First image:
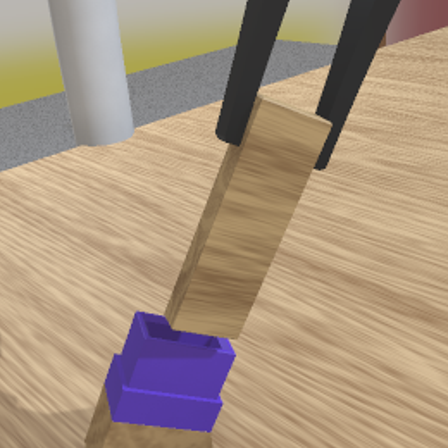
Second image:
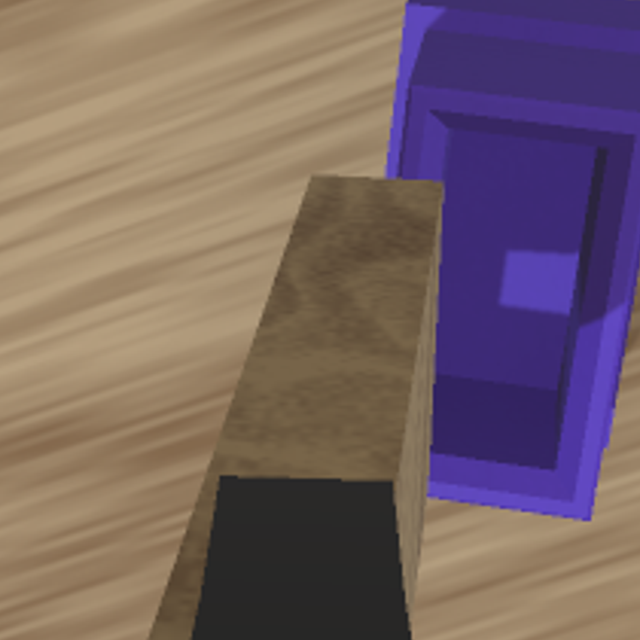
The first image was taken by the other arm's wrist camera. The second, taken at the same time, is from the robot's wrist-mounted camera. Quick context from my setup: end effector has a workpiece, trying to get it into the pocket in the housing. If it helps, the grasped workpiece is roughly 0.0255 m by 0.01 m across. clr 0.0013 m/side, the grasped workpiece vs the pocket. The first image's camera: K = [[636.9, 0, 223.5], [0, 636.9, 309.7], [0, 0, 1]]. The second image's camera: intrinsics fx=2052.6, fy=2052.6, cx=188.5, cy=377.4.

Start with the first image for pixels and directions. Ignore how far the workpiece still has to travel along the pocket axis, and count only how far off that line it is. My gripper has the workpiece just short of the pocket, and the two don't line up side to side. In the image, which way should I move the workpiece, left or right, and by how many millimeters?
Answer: Left, 4 mm
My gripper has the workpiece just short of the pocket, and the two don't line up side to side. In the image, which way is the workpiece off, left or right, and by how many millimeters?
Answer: Right, 4 mm
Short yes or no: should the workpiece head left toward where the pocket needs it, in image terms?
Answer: Yes
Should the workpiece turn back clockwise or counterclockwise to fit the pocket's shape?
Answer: clockwise
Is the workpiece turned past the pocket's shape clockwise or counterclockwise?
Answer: counterclockwise
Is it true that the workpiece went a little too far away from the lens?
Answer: No
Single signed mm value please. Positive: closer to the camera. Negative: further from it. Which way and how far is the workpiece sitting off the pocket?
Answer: 9
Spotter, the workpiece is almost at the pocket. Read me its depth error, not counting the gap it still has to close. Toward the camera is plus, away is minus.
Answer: +9 mm
